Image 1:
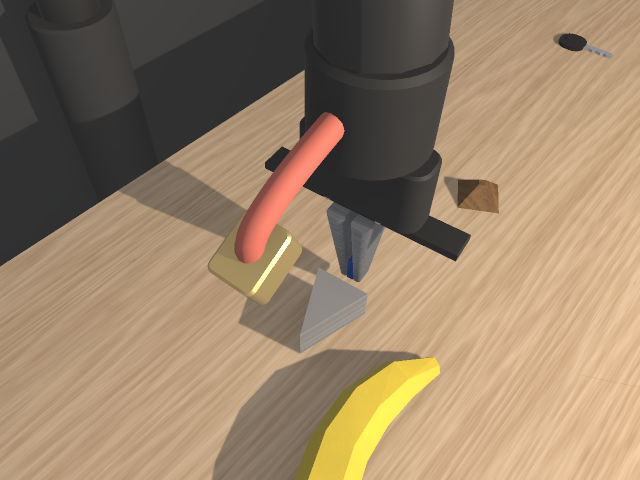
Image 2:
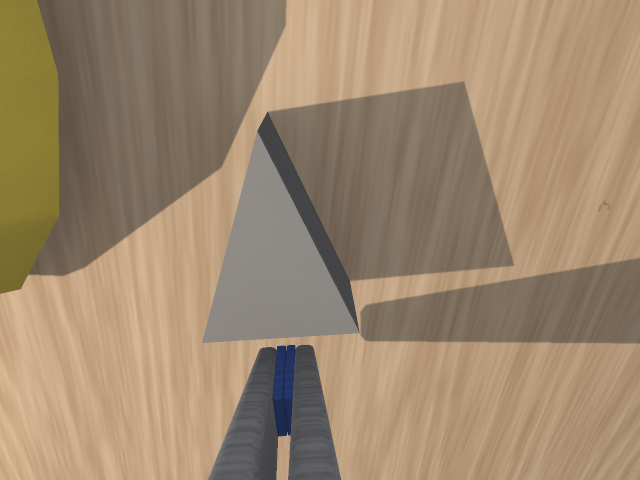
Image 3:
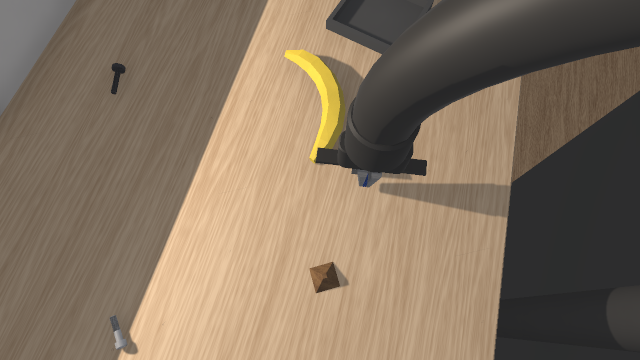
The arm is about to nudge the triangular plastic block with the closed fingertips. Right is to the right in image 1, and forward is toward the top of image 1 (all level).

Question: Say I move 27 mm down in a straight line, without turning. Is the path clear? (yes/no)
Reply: no
